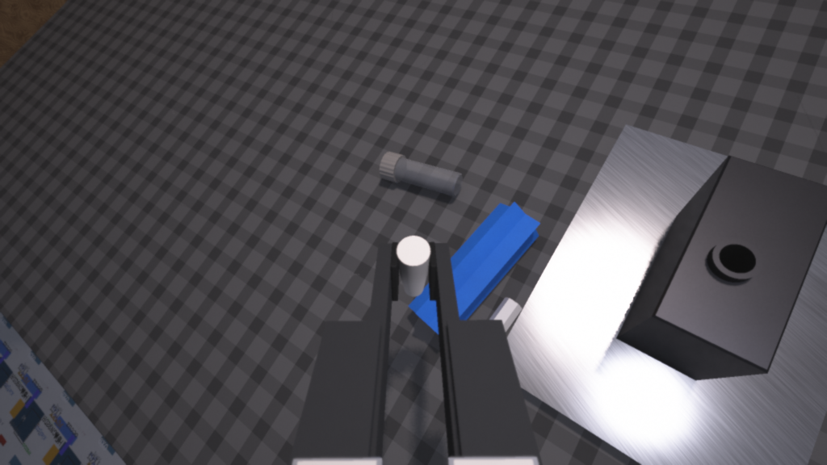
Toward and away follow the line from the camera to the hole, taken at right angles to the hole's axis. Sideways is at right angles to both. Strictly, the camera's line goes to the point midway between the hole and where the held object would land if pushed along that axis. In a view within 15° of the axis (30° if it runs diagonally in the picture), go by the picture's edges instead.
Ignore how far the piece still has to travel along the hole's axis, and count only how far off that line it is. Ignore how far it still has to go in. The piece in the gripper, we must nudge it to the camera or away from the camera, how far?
Away from the camera, 56.7 mm.
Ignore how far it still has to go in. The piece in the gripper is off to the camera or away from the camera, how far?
To the camera, 56.7 mm.
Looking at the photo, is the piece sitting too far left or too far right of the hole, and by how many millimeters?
Too far left, 112.0 mm
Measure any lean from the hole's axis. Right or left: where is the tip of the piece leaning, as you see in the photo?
left
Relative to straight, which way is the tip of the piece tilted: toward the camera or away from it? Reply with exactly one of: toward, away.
toward
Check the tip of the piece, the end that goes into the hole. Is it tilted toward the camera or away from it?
Toward the camera
